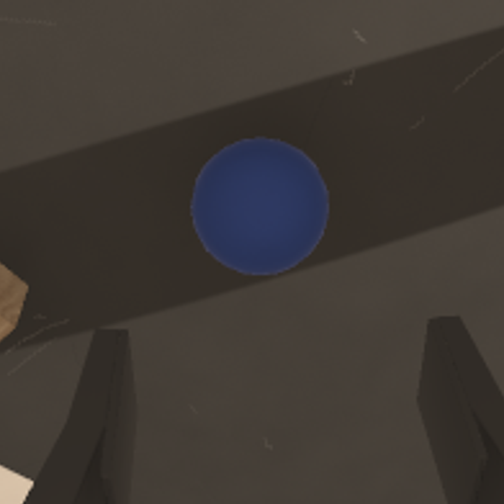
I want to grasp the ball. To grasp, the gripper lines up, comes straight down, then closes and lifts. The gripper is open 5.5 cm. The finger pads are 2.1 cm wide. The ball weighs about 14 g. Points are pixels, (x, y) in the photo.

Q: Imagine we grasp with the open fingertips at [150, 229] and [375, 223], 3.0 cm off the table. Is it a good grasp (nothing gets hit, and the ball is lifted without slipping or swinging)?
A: No.
